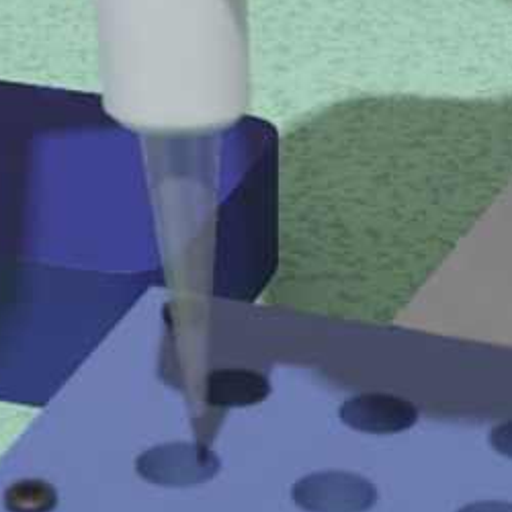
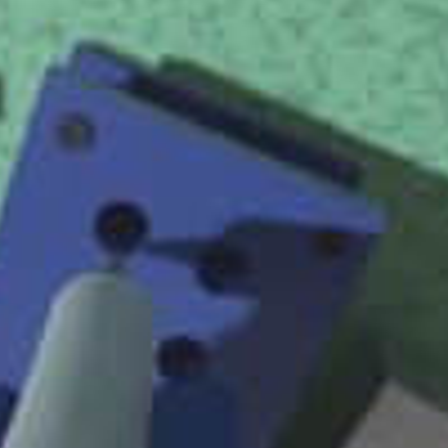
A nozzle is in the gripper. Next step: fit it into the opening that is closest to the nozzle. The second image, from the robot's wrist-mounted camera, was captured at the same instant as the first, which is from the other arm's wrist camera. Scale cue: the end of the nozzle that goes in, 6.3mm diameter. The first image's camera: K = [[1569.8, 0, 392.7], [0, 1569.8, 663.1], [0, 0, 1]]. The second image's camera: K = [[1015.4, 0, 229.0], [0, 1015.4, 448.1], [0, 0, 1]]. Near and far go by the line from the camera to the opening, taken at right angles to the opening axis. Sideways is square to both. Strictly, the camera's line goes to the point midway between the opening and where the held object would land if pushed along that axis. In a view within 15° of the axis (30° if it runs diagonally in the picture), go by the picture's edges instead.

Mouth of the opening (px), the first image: x=178, y=464
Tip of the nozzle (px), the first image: x=197, y=412
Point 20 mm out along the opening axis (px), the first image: x=168, y=244
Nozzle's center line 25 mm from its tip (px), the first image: x=178, y=112
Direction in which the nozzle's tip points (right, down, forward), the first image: [-0.02, 0.80, 0.60]
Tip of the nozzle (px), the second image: x=118, y=254
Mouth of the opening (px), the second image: x=121, y=228
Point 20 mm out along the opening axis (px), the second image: x=105, y=279
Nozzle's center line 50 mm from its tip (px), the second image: x=83, y=423
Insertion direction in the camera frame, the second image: [0.00, -0.47, 0.88]
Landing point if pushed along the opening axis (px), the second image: x=122, y=242
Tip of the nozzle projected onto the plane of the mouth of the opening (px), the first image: x=199, y=463
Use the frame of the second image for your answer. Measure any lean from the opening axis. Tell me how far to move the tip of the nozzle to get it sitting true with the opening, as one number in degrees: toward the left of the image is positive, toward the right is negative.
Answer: -2°
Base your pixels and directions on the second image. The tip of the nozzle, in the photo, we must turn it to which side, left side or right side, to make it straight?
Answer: right
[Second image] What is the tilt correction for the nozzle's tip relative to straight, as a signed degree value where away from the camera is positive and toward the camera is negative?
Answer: -2°
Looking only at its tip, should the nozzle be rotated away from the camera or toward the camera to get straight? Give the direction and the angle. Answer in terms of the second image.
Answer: Toward the camera, 2°
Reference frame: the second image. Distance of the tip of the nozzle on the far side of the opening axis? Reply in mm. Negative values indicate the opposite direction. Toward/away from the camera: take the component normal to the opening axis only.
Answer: +1.7
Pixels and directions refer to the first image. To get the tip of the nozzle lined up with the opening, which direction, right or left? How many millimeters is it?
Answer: Left, 1.8 mm
